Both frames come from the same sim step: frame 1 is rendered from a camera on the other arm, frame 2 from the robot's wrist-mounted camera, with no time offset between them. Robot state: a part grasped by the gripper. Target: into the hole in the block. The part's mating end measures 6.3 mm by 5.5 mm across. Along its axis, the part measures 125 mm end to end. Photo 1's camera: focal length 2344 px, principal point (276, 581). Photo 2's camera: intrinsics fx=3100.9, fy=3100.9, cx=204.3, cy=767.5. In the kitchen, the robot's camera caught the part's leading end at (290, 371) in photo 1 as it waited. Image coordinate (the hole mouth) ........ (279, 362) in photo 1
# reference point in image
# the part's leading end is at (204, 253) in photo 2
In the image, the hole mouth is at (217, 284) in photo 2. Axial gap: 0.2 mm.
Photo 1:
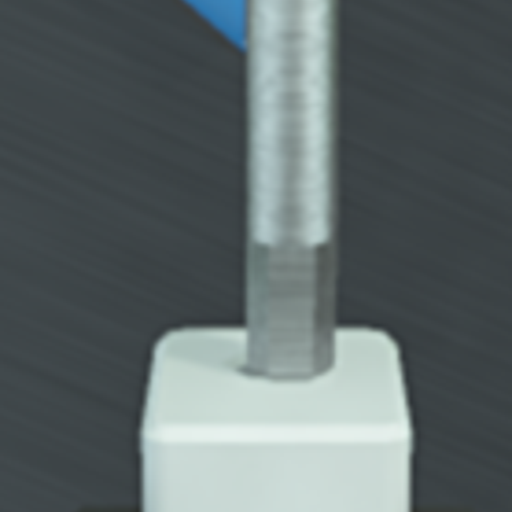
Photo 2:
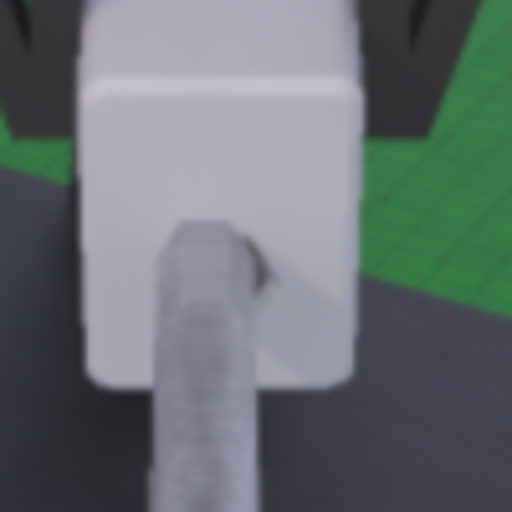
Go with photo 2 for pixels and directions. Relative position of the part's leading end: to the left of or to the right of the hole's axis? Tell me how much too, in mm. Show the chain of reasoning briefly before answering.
Leading end at (204, 253), hole at (217, 284)
Gap along the axis ≈ 0.2 mm
Pushed straight in, it lands at (204, 251)
Its miss has a component of 12.2 px to the left
Scale that way ≈ 15.15 px/mm
Offset = 12.2 / 15.15 = 0.8 mm
Answer: Left, 0.8 mm

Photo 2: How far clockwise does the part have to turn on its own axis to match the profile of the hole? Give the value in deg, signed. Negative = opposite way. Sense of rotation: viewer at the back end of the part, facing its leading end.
0

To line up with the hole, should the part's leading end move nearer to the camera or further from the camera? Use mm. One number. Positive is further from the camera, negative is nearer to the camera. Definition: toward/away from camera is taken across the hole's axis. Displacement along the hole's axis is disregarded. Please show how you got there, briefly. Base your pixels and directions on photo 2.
Photo 2: leading end at (204, 253), hole at (217, 284)
Photo 1: leading end at (290, 371), hole at (279, 362)
Let g be the gap along the axis, d the offset away from photo 2's camera, and s the offset to the right in photo 2
s ≈ -0.8 mm
In photo 2 it looks -2.0 mm out along the axis: 0.57 g + 0.82 d = -2.0
In photo 1 it looks -0.6 mm out along the axis: 0.96 g + 0.29 d = -0.6
Solving: g = 0.1 mm, d = -2.5 mm
Answer: 2.5
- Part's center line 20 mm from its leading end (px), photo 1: (292, 90)
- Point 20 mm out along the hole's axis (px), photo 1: (279, 86)
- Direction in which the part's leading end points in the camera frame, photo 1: [0.00, 0.92, 0.38]
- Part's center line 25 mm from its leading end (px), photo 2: (204, 489)
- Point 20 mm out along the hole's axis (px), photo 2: (219, 470)
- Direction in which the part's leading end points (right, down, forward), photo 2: [0.00, -0.69, 0.73]
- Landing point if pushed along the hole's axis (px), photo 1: (290, 373)

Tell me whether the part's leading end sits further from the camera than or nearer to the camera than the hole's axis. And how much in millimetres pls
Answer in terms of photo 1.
Nearer, 2.6 mm

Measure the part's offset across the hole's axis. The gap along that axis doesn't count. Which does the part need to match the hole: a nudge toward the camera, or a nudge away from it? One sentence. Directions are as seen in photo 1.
It needs a nudge away from the camera.
